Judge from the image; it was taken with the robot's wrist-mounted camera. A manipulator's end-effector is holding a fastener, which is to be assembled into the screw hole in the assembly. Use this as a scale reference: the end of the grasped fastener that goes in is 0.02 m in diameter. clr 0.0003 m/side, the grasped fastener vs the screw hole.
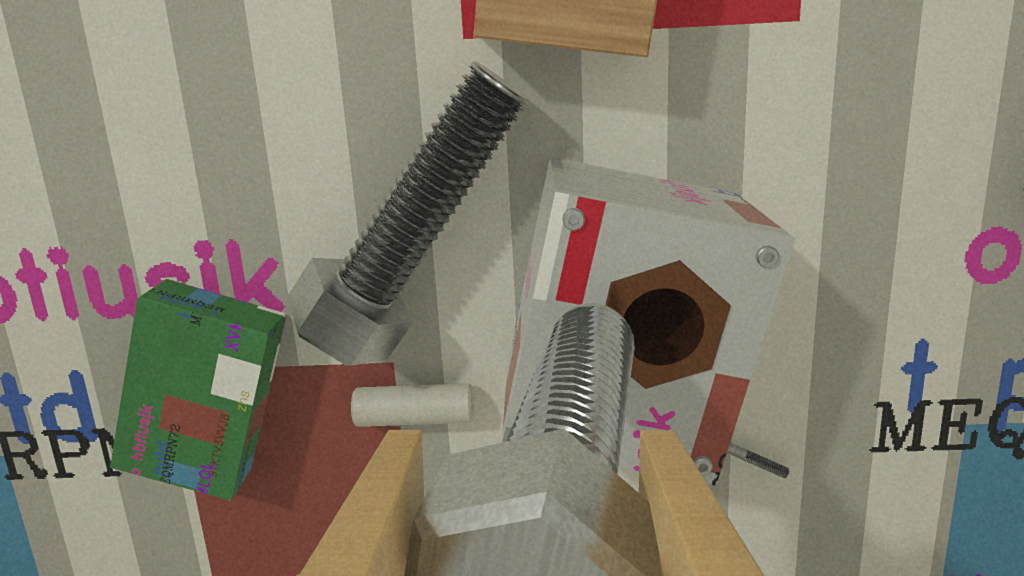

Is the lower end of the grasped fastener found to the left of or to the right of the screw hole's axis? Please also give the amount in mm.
left, 16.9 mm

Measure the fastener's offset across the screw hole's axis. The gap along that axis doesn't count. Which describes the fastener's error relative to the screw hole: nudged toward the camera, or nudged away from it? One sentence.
It's nudged toward the camera.

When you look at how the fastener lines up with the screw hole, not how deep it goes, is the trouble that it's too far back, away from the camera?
No

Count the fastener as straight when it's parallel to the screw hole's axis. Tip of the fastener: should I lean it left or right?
Left.

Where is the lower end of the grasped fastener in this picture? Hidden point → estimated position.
[592, 340]

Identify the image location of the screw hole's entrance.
[662, 327]

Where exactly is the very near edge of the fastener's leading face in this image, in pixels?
[581, 305]

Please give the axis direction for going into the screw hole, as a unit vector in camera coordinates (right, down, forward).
[0.02, -0.31, 0.95]

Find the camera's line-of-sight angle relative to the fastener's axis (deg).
23°

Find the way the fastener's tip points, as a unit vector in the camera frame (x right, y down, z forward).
[0.20, -0.32, 0.93]

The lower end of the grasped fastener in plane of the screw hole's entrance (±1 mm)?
no

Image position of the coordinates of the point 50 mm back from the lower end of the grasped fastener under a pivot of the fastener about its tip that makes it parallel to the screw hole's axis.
[614, 449]

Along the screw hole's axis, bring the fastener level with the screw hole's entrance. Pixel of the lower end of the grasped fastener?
[589, 326]

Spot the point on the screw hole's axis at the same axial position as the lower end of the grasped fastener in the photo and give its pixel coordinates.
[669, 341]
